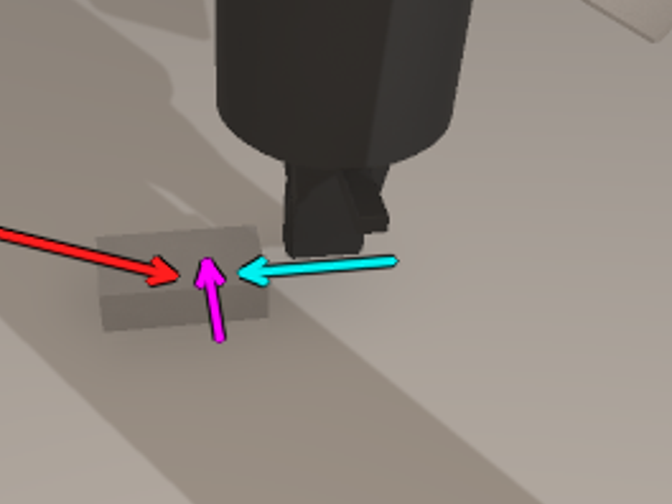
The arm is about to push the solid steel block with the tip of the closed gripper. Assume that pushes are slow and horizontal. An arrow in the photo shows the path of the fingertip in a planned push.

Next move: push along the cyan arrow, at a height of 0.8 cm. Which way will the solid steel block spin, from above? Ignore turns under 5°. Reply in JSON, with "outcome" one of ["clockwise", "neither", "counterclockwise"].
{"outcome": "neither"}
